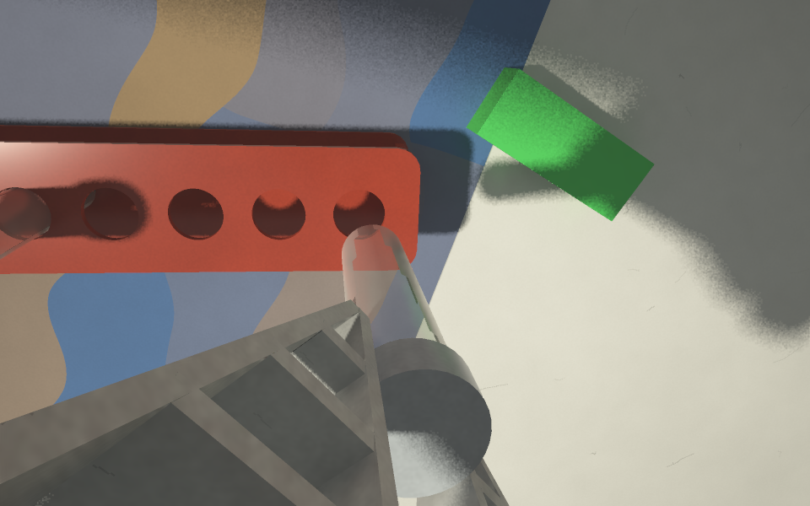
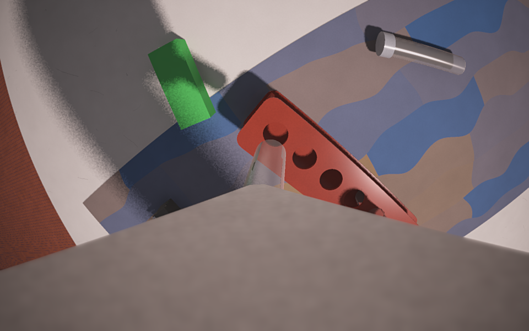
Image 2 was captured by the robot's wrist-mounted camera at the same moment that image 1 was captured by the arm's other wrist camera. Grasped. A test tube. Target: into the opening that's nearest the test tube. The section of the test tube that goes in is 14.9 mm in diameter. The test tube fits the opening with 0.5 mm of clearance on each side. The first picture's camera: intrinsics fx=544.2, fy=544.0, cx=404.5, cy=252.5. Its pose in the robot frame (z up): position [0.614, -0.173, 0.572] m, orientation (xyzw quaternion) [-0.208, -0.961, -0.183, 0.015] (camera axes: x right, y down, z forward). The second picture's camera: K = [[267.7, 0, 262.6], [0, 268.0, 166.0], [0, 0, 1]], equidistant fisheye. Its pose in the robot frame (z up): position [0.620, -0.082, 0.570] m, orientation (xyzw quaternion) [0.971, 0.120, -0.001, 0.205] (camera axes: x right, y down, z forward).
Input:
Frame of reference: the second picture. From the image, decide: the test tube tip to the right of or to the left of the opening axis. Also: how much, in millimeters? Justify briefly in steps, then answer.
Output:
Tip at [270, 153], opening at [275, 134]
Gap along the axis ≈ 35.1 mm
Pushed straight in, it lands at [272, 133]
Its miss has a component of 3.4 px left
Scale that way ≈ 1.63 px/mm
Offset = 3.4 / 1.63 = 2.1 mm
Final answer: left, 2.1 mm
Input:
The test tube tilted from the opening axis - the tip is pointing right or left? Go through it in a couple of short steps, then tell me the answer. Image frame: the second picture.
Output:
Tip at [270, 153]
30 mm back along its center line: [264, 181]
If it were straight, that would be at [268, 180]
The difference has a component of 3.9 px left
At about 2.57 px/mm, that's 3.9 / 2.57 = 1.5 mm
Its back end leans asin(1.5 / 30) = 3° that way, so its tip points right
Final answer: right
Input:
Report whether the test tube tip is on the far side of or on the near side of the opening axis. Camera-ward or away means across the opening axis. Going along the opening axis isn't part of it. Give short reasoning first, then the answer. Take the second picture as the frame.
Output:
The second picture: tip at [270, 153], opening at [275, 134]
The first picture: tip at [372, 253], opening at [359, 215]
Let g be the gap along the axis, d the offset away from the second picture's camera, and s the offset to the right in the second picture
s ≈ -2.1 mm
In the second picture it looks 9.2 mm out along the axis: 0.29 g + 0.96 d + 0.02 s = 9.2
In the first picture it looks 9.5 mm out along the axis: 0.28 g - 0.82 d + 0.5 s = 9.5
Solving: g = 35.0 mm, d = -0.9 mm
Final answer: near side
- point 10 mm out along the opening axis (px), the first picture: [360, 224]
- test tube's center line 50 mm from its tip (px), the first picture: [396, 347]
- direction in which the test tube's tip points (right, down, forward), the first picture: [-0.13, -0.30, 0.94]
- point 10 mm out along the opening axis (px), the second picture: [275, 139]
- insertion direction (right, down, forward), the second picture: [0.05, -0.40, 0.92]
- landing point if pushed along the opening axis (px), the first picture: [366, 213]
